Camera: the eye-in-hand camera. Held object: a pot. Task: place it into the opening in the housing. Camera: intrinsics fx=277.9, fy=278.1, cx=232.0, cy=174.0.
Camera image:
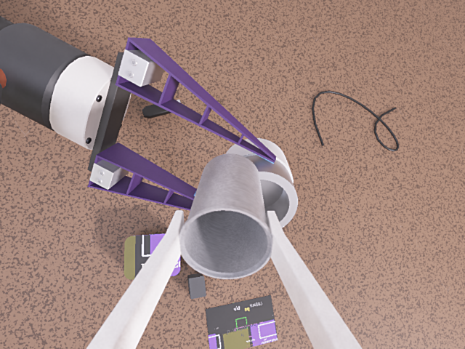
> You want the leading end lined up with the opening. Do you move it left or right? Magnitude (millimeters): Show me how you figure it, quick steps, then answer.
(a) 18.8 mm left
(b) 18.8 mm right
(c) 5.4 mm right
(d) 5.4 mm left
Leading end at (230, 179), opening at (259, 205)
Gap along the axis ≈ 0.8 mm
Pushed straight in, it lands at (230, 179)
Its miss has a component of 26.5 px left
Scale that way ≈ 1.41 px/mm
Offset = 26.5 / 1.41 = 18.8 mm
Answer: b

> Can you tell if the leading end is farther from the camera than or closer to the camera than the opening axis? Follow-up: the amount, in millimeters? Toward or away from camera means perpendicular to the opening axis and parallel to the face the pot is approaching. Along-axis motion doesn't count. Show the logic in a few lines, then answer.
Leading end at (230, 179), opening at (259, 205)
Gap along the axis ≈ 0.8 mm
Pushed straight in, it lands at (230, 179)
Its miss has a component of 28.3 px closer to the camera
Scale that way ≈ 1.18 px/mm
Offset = 28.3 / 1.18 = 24.0 mm
Answer: closer, 24.0 mm

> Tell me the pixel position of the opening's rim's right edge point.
(289, 203)

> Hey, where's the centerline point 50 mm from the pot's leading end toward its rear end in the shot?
(227, 227)

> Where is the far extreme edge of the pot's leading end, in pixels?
(232, 203)

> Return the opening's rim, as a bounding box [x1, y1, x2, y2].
[228, 179, 289, 229]

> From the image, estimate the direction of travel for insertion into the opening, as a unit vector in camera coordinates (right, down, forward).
[0.00, -0.49, 0.87]

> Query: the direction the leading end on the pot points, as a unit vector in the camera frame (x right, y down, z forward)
[0.03, -0.49, 0.87]

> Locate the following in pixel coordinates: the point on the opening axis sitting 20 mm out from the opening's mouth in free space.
(261, 223)
